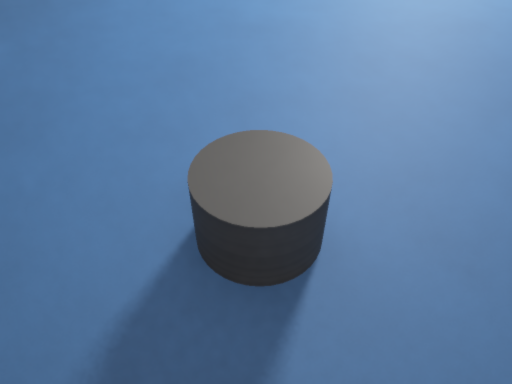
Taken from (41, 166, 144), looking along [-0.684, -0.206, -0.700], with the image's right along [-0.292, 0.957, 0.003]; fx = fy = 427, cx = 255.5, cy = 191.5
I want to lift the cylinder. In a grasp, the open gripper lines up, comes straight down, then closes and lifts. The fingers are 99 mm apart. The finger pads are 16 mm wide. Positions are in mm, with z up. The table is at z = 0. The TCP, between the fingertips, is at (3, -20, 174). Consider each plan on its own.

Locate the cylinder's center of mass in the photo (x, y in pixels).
(259, 204)

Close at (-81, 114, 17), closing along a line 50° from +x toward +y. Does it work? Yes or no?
Yes

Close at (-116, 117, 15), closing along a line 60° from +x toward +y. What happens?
A finger hits the cylinder on the way in.

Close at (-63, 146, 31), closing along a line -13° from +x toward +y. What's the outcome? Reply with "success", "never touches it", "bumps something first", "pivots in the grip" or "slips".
success

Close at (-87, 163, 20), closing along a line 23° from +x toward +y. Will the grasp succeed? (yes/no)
no

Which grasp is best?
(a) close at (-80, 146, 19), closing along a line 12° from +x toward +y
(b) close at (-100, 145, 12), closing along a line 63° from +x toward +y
(a)

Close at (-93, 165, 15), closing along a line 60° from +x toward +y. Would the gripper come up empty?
Yes.

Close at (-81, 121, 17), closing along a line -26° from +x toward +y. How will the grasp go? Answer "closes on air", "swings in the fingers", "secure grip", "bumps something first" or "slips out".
secure grip

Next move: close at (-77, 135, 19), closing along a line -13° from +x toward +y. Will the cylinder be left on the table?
No.
